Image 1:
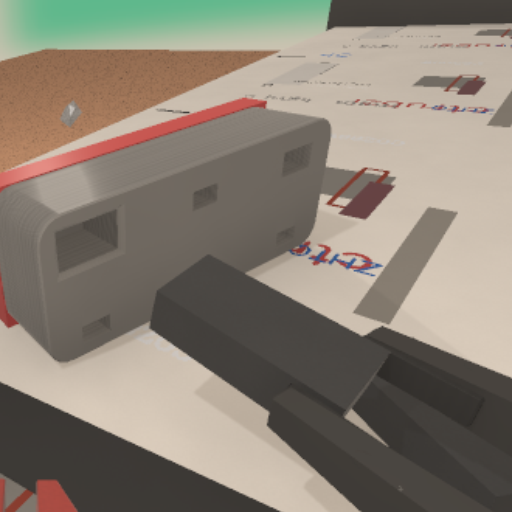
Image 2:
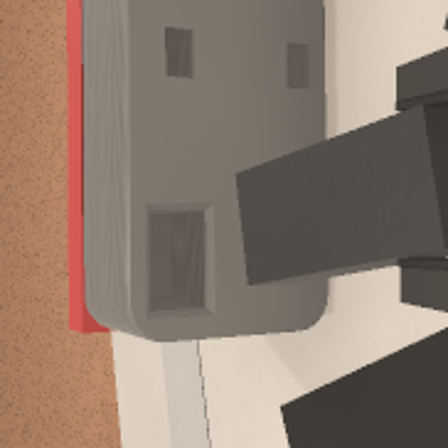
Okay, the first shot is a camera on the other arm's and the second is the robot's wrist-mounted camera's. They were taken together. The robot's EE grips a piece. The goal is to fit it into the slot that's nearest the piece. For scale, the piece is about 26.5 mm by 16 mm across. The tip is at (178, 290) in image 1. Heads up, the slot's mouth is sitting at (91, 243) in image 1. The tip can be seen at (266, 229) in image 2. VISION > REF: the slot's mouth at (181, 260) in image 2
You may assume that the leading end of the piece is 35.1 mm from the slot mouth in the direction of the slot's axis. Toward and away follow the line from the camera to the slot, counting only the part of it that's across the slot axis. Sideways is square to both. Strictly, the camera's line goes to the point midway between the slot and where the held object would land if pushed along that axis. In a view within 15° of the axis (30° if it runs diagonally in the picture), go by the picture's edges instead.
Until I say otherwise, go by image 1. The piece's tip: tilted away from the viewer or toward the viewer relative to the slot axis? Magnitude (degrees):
toward, 14 degrees
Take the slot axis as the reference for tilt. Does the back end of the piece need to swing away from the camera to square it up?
No
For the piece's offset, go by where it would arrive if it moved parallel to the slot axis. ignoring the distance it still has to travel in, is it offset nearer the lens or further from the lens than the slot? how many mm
further from the lens, 10 mm
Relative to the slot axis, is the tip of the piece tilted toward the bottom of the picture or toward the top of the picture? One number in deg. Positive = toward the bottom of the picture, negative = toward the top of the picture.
-1
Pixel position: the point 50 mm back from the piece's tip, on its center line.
(341, 390)
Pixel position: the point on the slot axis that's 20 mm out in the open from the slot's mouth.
(127, 264)
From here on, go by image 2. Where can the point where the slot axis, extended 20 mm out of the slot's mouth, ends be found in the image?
(215, 262)
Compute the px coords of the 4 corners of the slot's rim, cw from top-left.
(152, 210), (208, 210), (209, 308), (153, 311)
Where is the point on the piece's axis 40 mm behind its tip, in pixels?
(400, 193)
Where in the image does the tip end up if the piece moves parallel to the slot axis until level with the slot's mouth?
(200, 230)
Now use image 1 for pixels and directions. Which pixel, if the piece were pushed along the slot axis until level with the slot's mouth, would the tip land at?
(109, 249)
